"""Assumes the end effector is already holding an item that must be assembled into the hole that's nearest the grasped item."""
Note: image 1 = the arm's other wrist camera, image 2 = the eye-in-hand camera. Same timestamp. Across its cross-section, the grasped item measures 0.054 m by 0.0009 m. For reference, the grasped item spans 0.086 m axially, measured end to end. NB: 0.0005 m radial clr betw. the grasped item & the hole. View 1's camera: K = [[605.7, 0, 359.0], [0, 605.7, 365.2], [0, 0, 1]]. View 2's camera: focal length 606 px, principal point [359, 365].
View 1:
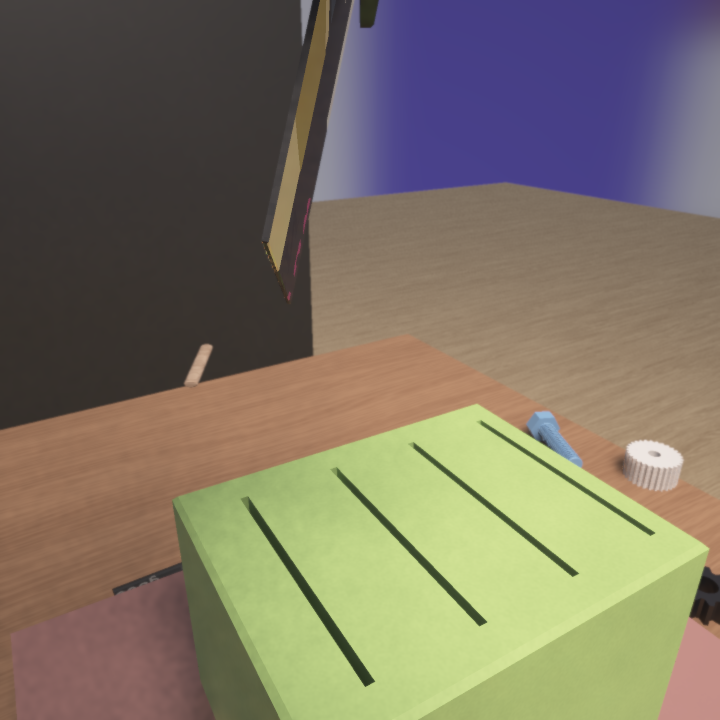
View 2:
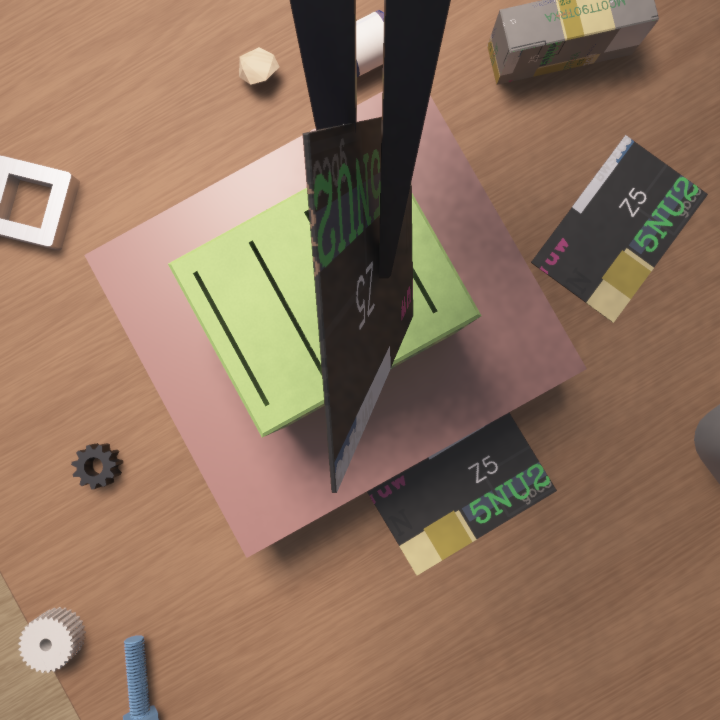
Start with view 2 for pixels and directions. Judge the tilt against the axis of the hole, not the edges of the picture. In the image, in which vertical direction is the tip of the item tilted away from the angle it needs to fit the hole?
Up

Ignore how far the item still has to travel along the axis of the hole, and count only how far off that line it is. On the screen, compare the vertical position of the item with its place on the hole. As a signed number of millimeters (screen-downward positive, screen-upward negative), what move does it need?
-6.5 mm

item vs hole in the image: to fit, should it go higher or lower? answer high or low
high

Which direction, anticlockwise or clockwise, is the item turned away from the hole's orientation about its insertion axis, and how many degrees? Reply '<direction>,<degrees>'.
clockwise,29.4

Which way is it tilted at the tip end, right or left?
right

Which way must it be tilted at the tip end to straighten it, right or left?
left
